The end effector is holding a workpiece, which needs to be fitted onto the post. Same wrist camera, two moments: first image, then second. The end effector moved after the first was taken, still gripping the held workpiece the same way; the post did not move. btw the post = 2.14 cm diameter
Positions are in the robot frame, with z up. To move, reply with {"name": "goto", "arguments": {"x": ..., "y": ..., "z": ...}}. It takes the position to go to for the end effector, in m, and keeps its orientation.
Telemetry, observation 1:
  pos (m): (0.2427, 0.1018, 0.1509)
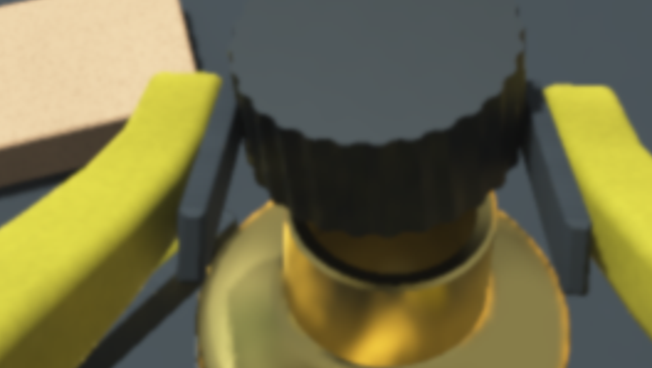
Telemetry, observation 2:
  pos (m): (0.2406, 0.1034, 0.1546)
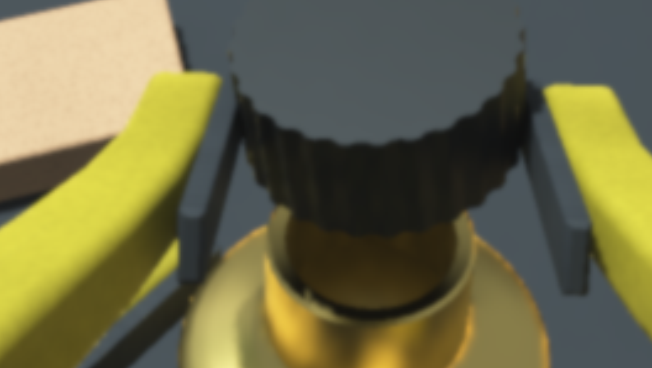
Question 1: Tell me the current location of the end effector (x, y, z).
(0.2406, 0.1034, 0.1546)

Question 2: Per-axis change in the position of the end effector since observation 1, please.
(-0.0021, 0.0016, 0.0037)
